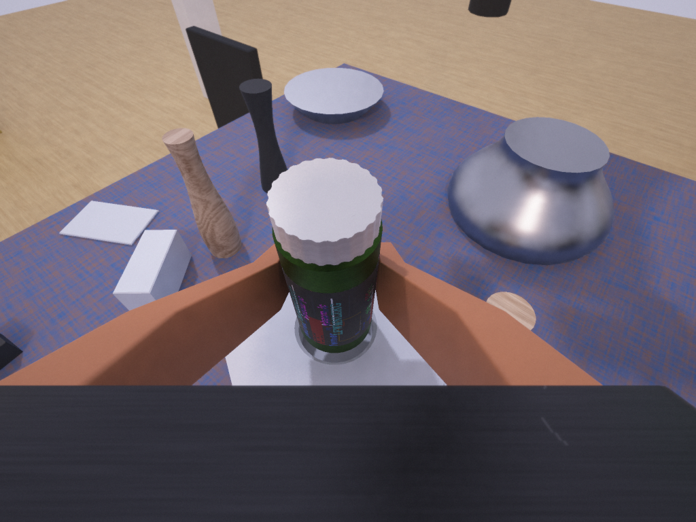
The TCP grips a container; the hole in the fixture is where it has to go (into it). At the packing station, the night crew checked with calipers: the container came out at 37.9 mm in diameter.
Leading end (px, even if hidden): (335, 319)
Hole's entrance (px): (335, 324)
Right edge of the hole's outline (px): (372, 321)
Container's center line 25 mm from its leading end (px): (333, 297)
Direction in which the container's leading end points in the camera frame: [-0.01, 0.56, 0.83]
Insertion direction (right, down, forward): [0.00, 0.62, 0.78]
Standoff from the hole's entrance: 0.0035 m
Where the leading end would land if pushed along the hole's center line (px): (335, 322)
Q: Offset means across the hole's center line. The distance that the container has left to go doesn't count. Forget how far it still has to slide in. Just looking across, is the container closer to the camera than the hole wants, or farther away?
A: farther away
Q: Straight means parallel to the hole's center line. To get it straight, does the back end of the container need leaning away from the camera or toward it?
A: Away from the camera
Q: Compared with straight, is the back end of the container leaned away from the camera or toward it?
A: Toward the camera
